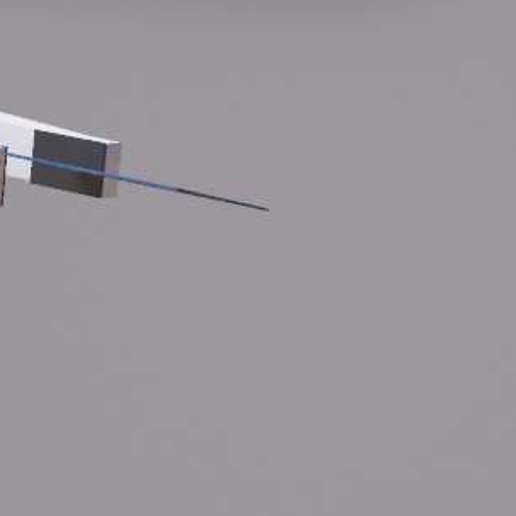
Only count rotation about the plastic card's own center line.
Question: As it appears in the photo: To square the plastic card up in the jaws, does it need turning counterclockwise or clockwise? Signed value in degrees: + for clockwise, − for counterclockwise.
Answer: -10.4
